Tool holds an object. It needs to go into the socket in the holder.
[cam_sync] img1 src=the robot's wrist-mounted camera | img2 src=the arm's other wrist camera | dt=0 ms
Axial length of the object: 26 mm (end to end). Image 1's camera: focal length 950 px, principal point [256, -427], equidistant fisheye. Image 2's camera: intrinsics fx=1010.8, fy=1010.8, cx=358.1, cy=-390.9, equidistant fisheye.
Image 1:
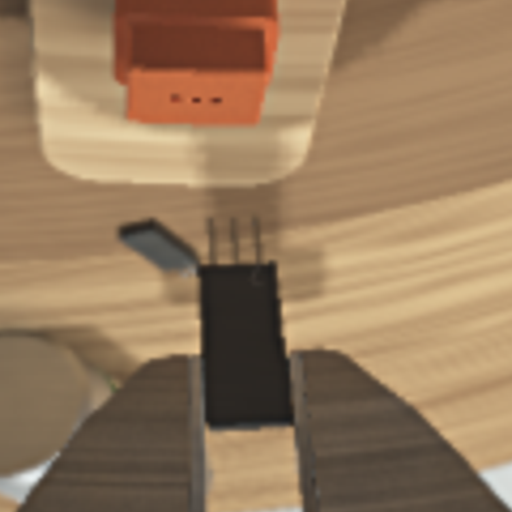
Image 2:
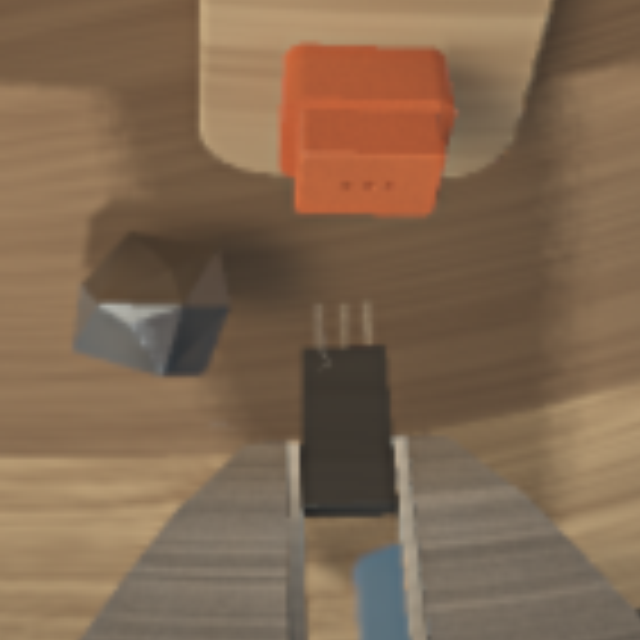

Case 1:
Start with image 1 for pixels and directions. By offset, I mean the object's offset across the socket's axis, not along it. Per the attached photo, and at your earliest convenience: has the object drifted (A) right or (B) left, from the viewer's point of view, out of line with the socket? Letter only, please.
A
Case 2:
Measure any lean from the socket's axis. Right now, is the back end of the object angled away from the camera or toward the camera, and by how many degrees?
Away from the camera, 3.1 degrees
